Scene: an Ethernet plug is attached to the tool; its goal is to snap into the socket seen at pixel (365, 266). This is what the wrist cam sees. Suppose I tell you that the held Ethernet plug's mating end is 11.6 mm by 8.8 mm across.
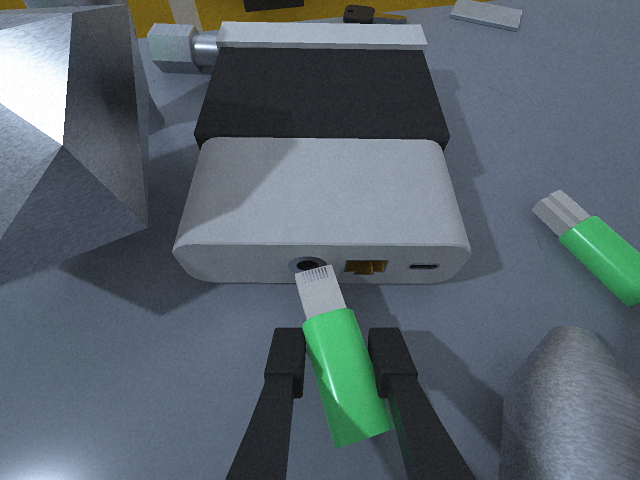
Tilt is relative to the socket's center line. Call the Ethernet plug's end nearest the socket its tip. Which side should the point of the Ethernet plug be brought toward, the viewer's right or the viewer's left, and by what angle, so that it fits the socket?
The viewer's right, 16°

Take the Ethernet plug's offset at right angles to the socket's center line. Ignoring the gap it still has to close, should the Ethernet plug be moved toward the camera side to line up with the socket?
No

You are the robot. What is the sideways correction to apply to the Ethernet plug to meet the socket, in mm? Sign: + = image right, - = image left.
+16.6 mm

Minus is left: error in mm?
-16.6 mm

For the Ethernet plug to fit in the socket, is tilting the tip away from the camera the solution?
Yes

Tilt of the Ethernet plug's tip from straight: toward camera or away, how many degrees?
Toward, 2°
